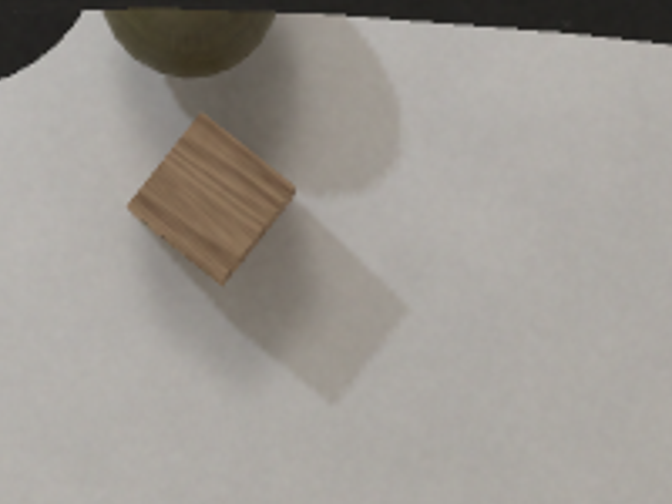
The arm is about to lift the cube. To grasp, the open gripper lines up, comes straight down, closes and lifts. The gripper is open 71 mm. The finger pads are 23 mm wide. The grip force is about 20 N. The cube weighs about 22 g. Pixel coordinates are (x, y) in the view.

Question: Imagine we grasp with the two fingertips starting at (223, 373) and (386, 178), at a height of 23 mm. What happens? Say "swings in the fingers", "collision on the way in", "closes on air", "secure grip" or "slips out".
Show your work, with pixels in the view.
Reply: Way in: clear.
Between the pads: nothing. They close 5 mm to the side of it.
Answer: closes on air
